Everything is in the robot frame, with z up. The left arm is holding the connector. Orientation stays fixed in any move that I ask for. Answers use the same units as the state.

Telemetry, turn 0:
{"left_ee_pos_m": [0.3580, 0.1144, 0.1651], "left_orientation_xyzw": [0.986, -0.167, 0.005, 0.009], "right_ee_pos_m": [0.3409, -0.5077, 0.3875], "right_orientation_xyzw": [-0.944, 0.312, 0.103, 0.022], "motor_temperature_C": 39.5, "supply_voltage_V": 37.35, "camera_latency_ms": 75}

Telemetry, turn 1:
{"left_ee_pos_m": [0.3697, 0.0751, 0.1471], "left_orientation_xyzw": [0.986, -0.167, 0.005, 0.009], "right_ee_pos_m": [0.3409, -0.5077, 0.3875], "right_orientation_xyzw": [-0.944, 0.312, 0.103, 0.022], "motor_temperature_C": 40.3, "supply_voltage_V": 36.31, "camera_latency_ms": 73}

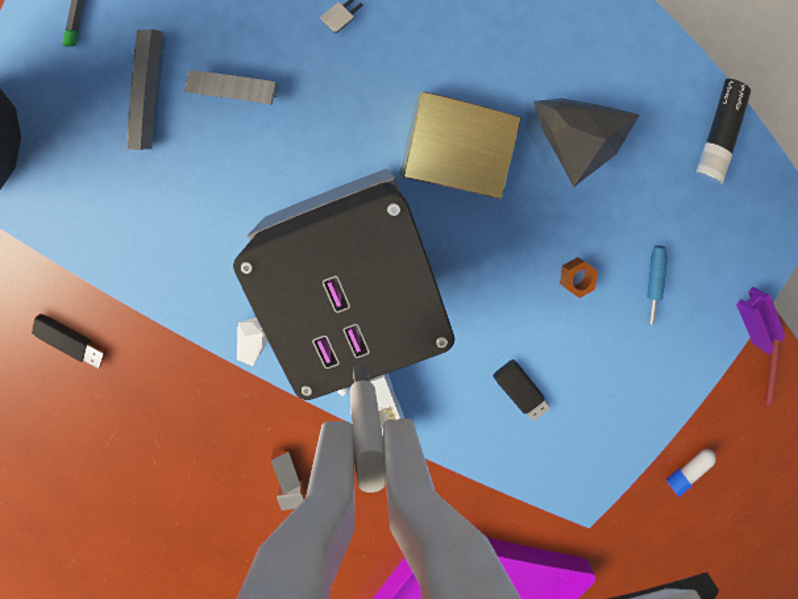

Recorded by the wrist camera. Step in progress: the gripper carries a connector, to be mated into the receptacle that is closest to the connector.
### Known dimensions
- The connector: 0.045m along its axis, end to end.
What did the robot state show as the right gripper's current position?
[0.3409, -0.5077, 0.3875]
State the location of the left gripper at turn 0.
[0.3580, 0.1144, 0.1651]
